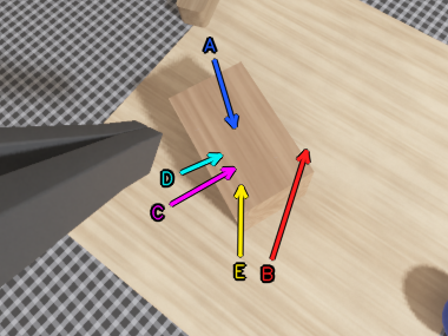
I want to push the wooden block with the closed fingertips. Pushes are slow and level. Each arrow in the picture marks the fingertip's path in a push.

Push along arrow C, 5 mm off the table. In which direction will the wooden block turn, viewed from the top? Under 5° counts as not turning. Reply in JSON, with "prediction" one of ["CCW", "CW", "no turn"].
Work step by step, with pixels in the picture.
The push goes from (171, 204) to (233, 169).
In the picture, it goes mostly right.
The center of mass is at (242, 150). Projected to the push's height, it's at (245, 162).
The push's line passes through the center of mass.
Pushing right, through the center of mass, slides it with almost no turn.
Answer: {"prediction": "no turn"}
